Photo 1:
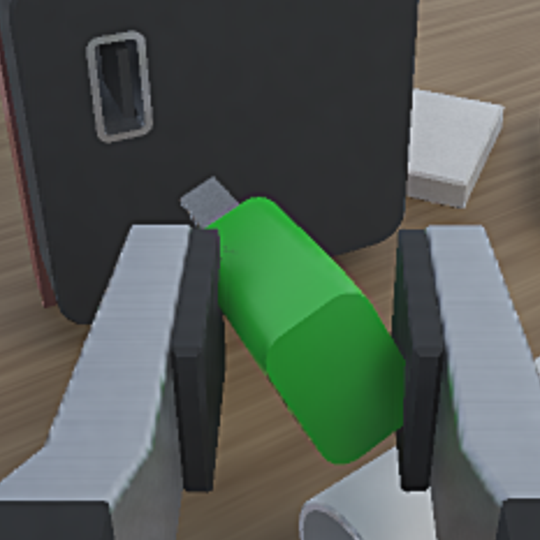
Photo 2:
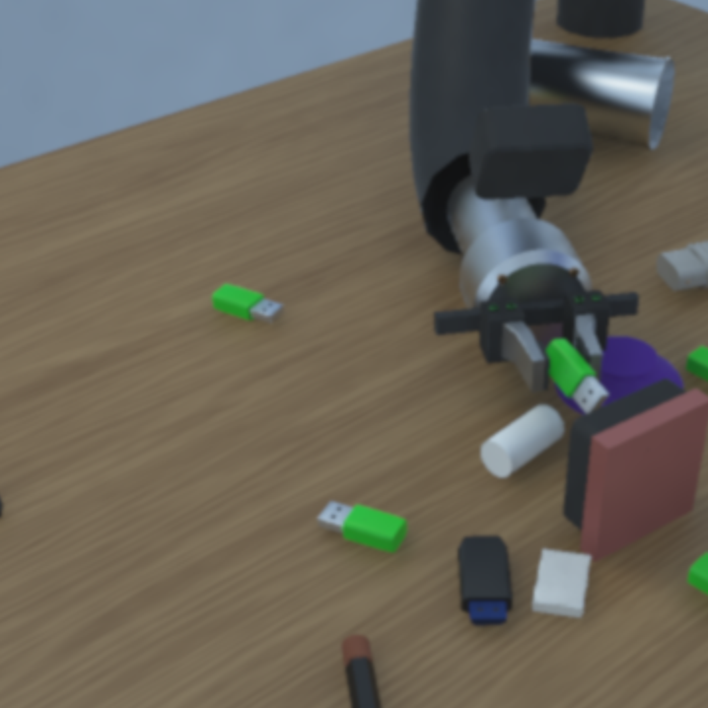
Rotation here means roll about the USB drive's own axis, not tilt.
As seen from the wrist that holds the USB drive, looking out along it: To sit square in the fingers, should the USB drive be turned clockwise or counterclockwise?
Clockwise
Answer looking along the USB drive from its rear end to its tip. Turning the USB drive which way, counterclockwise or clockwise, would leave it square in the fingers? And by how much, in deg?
Clockwise, 29°
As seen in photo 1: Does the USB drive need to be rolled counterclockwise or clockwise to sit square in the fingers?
Clockwise
